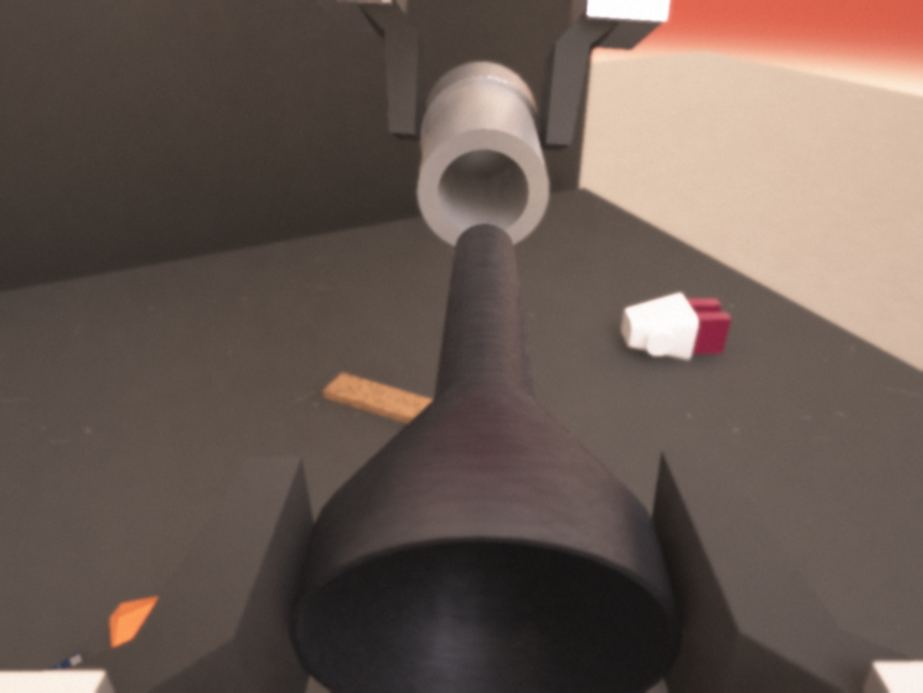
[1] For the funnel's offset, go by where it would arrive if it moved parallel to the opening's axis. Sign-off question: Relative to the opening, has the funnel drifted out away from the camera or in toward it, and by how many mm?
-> Out away from the camera, 3.7 mm
